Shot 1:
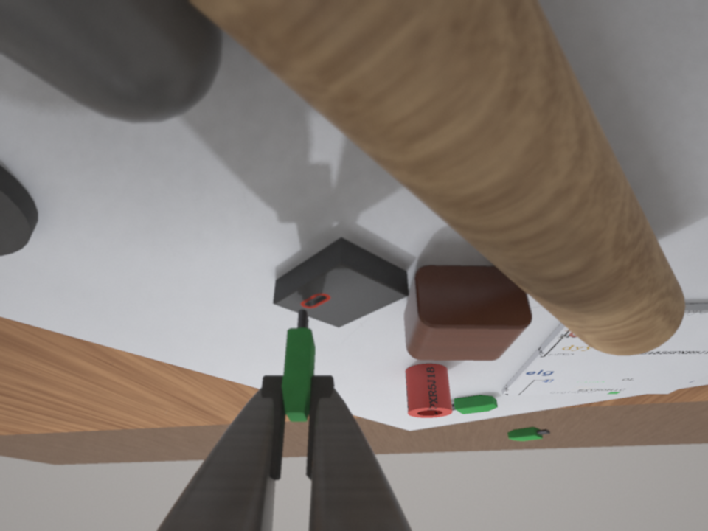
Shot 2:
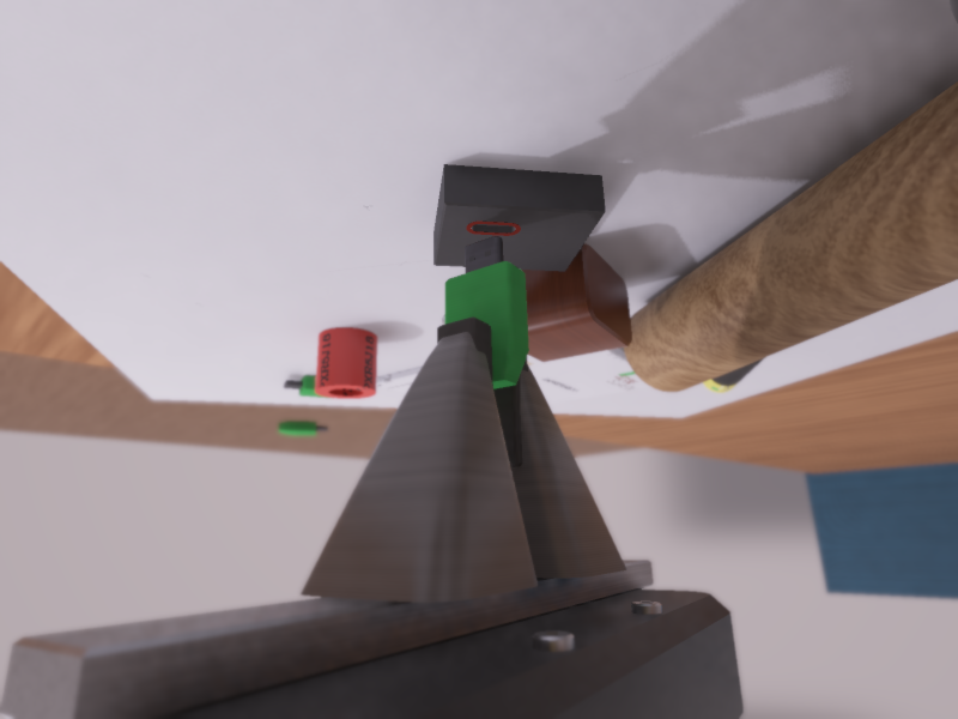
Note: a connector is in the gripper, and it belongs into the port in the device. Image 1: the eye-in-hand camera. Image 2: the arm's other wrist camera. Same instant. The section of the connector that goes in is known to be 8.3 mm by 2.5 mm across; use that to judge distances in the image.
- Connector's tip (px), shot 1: (303, 315)
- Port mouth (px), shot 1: (315, 300)
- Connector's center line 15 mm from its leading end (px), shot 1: (300, 365)
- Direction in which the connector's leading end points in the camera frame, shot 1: [0.00, -0.85, 0.53]
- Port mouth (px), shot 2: (493, 228)
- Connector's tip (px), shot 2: (483, 242)
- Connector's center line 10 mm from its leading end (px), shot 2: (484, 290)
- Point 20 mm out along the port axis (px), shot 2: (496, 322)
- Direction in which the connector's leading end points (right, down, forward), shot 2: [-0.02, -0.96, 0.29]
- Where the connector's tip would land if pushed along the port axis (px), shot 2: (482, 222)
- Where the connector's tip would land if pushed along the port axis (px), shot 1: (304, 301)

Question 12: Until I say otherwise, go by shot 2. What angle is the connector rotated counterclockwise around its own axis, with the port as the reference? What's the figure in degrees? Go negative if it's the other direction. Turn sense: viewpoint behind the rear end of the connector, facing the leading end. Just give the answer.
43

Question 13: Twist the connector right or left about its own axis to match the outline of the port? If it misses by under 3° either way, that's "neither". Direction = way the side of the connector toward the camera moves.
Right

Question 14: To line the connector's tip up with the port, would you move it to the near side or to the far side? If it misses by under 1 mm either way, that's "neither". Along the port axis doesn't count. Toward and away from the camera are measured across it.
Far side
